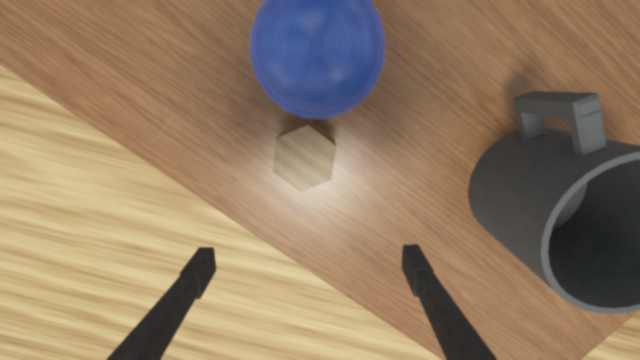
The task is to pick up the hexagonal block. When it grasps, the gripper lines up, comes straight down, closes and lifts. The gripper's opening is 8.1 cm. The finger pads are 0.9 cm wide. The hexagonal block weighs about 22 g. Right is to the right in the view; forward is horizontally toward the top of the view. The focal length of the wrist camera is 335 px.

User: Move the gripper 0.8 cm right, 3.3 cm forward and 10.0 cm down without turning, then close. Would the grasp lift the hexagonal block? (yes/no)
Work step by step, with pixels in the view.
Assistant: Open fingertips: [266, 145] and [383, 143]
Their height above the table: 0.4 cm
Way in: clear.
The fingers overlap it by 2.5 cm from their tips.
Width at the pads: 3.8 cm
Once gripped, the pads press on it head-on.
Weight: about 22 g
Center of mass: [305, 154], 0.6 cm horizontally from the middle of where it's gripped
The pads can hold that.
Answer: yes

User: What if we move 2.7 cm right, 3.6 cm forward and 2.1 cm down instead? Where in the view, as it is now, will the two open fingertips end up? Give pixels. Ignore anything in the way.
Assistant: [281, 167] and [455, 165]
